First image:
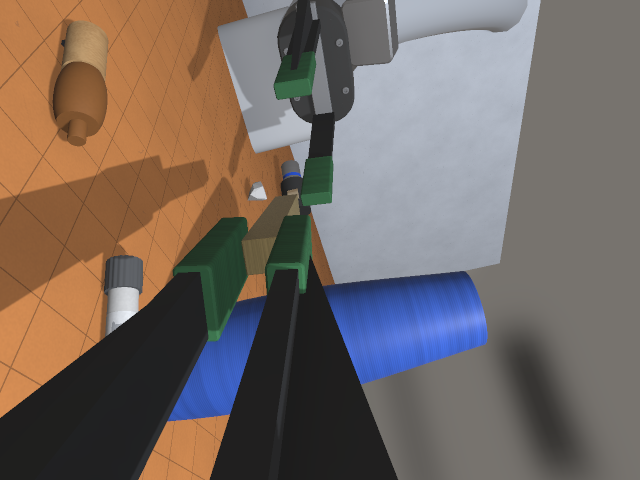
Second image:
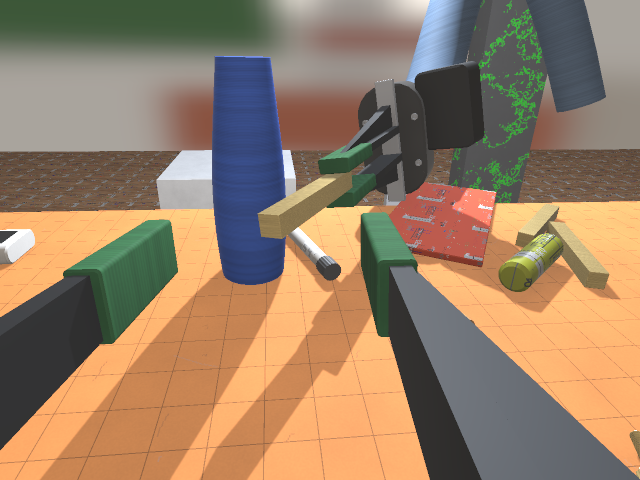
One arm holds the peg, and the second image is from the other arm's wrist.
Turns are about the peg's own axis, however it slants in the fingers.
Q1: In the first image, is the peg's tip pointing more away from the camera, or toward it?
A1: Away
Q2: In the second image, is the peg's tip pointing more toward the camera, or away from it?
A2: Toward
